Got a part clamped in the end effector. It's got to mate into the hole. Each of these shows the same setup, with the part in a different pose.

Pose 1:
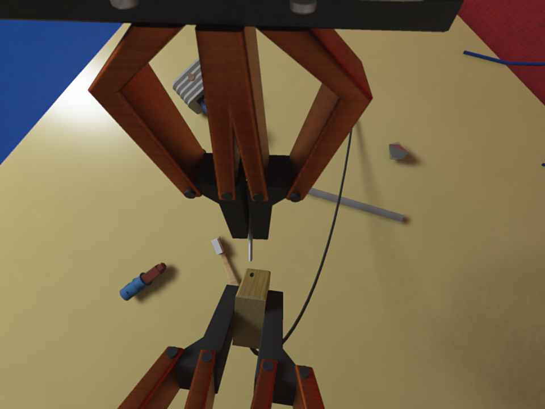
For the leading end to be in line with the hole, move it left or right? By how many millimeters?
Right, 1.6 mm
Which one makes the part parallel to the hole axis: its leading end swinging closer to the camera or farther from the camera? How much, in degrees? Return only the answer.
0°
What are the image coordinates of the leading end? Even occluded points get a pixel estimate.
(250, 259)
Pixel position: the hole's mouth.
(252, 274)
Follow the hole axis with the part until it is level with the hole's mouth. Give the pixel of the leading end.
(249, 273)

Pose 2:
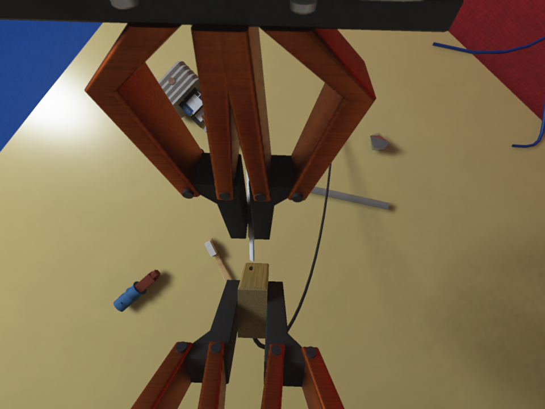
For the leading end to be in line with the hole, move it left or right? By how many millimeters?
Left, 0.4 mm
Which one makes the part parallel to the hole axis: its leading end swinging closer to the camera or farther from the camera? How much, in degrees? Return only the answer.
0°
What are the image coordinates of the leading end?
(252, 259)
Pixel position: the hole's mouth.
(251, 268)
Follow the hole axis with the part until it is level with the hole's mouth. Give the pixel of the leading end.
(251, 271)
